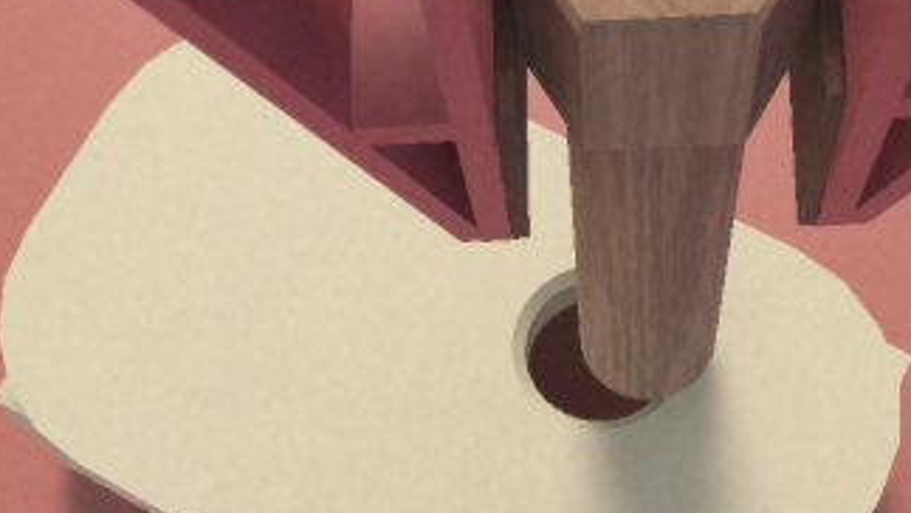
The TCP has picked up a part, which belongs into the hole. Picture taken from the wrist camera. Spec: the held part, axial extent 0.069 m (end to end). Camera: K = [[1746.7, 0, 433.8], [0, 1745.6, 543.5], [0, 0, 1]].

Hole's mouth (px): [599, 345]
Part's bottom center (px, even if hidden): [647, 340]
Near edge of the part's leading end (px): [647, 390]
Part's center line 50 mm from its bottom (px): [658, 63]
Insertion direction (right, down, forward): [0.10, 0.24, 0.97]
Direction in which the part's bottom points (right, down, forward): [0.10, 0.24, 0.97]
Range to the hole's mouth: 16.2 cm
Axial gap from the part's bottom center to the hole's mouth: 1.0 mm
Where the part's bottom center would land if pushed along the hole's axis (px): [647, 344]
